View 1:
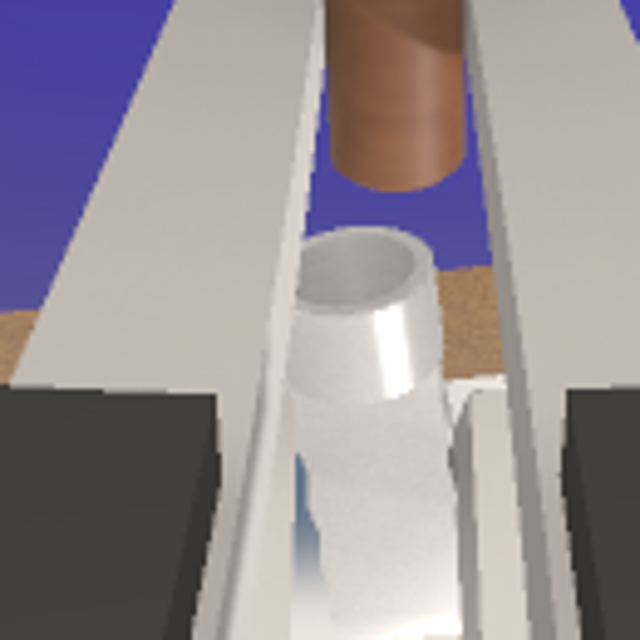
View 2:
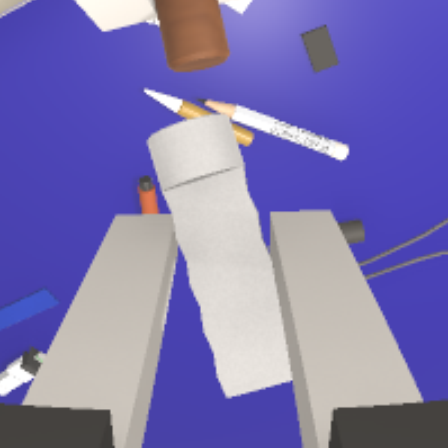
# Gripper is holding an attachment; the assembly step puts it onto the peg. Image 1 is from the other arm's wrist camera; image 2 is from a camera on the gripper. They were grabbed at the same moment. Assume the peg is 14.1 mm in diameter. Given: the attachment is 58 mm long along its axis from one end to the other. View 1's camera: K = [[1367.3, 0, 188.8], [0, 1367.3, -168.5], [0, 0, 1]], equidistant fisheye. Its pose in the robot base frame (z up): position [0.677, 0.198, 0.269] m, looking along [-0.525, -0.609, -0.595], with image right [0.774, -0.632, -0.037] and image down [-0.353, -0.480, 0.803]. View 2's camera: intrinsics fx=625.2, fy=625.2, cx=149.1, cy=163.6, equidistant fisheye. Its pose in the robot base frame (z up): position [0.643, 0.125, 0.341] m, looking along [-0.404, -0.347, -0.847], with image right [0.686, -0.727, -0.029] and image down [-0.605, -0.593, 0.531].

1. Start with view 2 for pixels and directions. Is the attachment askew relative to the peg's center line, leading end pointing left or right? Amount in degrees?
Left, 6 deg
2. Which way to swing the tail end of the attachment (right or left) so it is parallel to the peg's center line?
Left
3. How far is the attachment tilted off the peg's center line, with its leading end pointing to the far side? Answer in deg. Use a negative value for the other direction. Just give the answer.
5
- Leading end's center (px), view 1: (349,268)
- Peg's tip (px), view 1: (397,160)
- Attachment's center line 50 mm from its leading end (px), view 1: (397,583)
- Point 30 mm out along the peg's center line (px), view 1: (398,374)
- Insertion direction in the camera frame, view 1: [-0.08, -0.95, -0.31]
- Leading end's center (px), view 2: (187,128)
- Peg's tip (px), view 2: (199,64)
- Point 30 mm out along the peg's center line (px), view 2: (227,199)
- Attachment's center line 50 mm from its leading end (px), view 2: (255,350)
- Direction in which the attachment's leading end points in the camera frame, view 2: [-0.28, -0.95, 0.16]
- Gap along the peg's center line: 13.4 mm
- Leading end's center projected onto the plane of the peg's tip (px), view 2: (175,69)
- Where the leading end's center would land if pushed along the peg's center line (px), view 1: (346,167)
